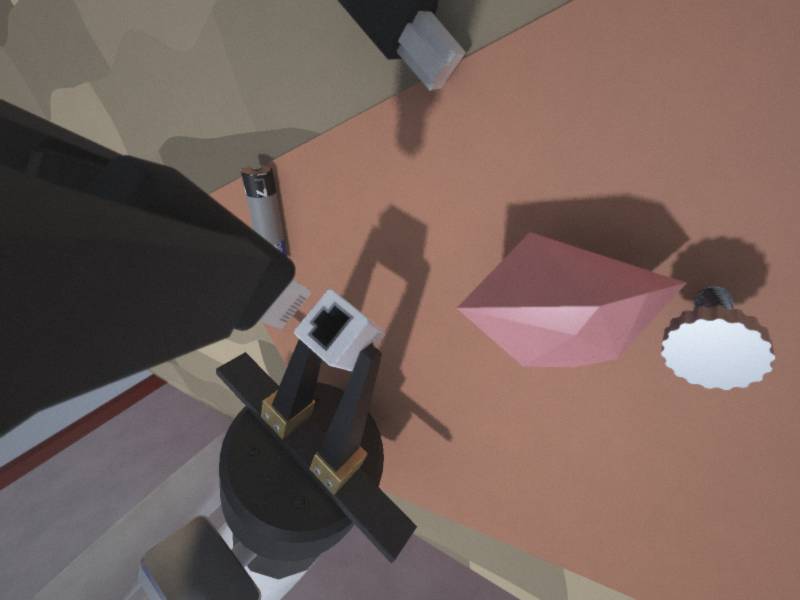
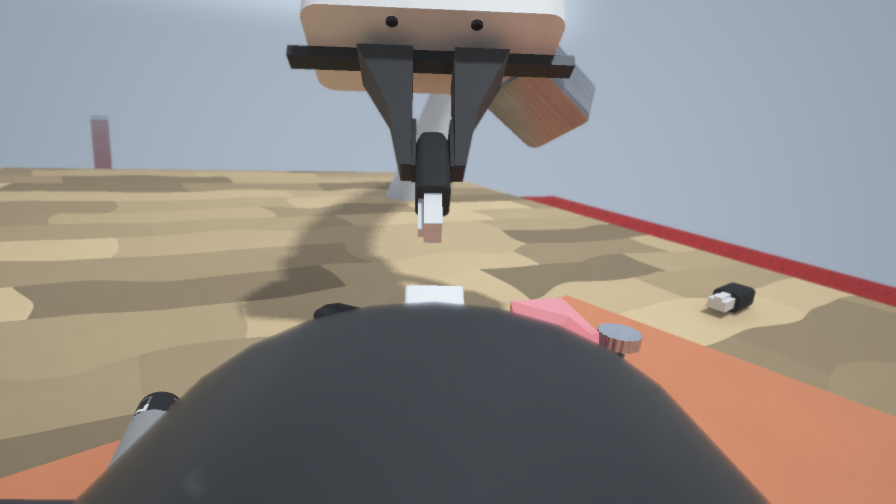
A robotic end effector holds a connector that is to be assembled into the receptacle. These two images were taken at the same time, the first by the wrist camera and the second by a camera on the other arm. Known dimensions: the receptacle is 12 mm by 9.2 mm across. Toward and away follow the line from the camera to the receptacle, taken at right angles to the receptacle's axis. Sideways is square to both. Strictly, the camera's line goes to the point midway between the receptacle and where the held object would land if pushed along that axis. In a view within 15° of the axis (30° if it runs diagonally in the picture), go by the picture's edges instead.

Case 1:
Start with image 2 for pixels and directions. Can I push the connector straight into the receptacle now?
Yes. It's lined up and straight, so slide it straight in.
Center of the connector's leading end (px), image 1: (288, 303)
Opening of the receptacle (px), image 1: (330, 326)
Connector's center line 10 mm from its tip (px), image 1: (266, 292)
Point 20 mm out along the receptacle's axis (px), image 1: (303, 311)
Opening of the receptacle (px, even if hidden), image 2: (433, 300)
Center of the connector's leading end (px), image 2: (432, 233)
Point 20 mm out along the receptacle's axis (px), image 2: (433, 252)
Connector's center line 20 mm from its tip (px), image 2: (432, 193)
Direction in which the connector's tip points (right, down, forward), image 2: [0.03, 0.80, -0.60]
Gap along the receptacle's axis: 28.4 mm
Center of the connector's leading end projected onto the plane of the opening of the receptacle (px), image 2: (433, 300)
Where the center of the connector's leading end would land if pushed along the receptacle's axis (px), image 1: (330, 326)
